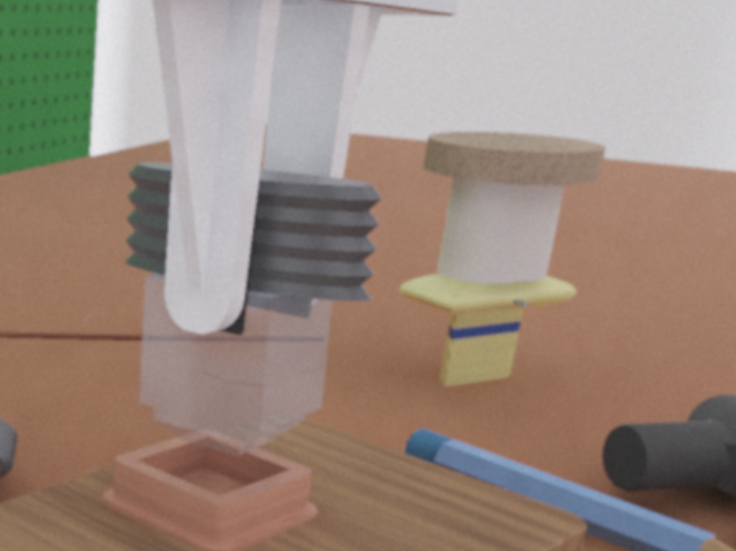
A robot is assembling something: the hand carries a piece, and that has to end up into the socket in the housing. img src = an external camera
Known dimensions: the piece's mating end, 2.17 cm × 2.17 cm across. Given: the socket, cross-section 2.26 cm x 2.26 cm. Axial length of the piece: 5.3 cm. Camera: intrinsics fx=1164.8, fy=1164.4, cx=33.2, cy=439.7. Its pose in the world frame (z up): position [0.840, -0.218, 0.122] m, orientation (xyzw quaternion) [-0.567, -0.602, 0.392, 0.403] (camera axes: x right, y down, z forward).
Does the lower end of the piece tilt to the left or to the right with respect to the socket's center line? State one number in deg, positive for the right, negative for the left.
2

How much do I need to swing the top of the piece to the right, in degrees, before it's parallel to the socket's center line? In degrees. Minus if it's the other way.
2

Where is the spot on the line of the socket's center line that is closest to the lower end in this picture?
(216, 431)

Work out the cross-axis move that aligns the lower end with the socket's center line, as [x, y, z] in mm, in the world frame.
[-4.8, -1.7, 0.0]

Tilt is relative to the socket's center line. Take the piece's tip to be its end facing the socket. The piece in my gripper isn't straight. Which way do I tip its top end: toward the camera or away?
Toward the camera.

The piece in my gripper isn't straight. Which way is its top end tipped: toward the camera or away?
Away from the camera.

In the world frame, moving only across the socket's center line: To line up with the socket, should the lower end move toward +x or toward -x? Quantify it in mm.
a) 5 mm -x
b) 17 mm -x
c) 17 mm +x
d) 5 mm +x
a

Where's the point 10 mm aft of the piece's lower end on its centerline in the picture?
(231, 393)

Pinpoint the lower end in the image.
(227, 440)

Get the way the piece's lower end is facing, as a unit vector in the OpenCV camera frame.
[-0.01, 0.95, 0.33]

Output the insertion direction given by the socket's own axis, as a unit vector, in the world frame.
[0.00, 0.00, -1.00]

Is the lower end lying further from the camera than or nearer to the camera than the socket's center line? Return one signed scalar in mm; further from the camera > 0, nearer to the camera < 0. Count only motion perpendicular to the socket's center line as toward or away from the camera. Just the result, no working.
-4

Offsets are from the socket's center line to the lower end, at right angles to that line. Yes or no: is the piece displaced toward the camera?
Yes

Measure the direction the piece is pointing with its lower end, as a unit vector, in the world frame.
[0.04, 0.03, -1.00]

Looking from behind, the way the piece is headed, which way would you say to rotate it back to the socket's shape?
Clockwise.

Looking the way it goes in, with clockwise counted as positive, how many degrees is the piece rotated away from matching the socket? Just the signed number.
-6

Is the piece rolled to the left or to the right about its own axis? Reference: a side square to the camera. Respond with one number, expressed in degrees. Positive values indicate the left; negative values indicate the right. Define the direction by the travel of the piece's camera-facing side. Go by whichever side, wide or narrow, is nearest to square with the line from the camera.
32

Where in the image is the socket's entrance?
(213, 464)
